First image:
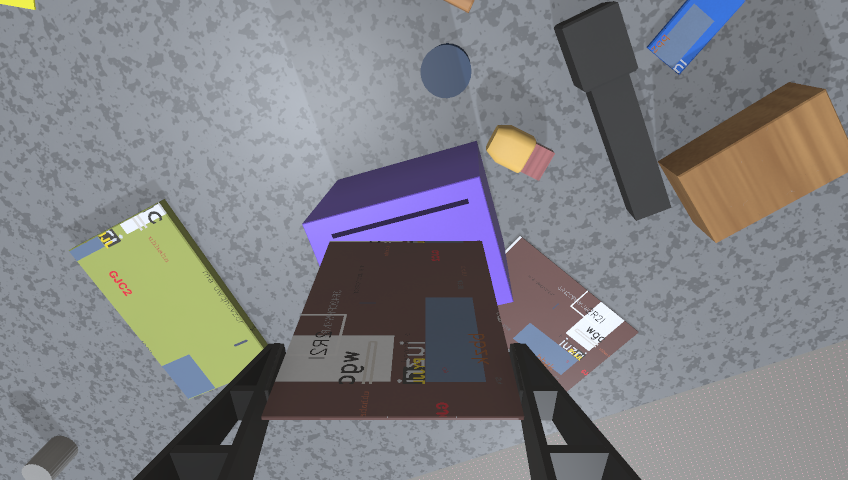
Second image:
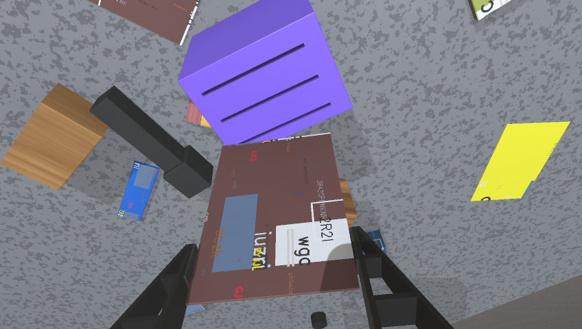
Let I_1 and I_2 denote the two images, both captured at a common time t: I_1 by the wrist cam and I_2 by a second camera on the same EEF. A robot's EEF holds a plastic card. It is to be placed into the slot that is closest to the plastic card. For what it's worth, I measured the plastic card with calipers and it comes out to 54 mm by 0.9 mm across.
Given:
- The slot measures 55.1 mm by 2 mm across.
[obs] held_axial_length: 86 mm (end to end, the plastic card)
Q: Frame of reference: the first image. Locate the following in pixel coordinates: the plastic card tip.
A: [405, 241]
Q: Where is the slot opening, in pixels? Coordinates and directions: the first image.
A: [398, 219]
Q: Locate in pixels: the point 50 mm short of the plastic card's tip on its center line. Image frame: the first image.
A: [400, 320]
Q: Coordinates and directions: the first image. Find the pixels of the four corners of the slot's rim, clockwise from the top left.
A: [332, 234], [466, 198], [468, 203], [333, 238]
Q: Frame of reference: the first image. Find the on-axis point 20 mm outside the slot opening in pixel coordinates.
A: [391, 239]
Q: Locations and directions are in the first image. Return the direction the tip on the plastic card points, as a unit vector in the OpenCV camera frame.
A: [0.00, -0.42, 0.91]
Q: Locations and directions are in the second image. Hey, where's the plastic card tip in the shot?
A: [275, 139]
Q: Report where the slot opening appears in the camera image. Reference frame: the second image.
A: [283, 125]
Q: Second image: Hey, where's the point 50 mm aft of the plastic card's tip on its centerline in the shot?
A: [273, 212]
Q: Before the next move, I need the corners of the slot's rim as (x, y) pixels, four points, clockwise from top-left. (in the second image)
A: [237, 143], [329, 102], [330, 105], [239, 146]
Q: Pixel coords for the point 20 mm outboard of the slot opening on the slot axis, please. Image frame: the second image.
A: [286, 147]
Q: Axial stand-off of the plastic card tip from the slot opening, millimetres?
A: 15.7 mm
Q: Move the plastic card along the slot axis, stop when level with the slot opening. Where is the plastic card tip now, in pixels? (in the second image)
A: [274, 122]
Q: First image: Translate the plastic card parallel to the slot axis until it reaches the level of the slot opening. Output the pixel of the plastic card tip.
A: [410, 225]
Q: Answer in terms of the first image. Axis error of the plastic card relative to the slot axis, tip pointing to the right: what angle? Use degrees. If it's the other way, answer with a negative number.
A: -5
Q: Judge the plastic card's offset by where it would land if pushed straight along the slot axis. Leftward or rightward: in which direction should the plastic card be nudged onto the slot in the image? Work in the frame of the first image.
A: Leftward
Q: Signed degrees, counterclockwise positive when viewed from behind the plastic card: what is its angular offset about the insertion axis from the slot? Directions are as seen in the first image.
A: -17
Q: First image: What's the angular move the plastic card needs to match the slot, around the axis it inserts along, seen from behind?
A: 17 degrees counterclockwise
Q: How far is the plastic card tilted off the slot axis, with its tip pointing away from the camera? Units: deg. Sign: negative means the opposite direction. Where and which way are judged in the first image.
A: -1
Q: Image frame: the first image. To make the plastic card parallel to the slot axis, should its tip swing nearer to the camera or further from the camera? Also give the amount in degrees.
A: further, 1°
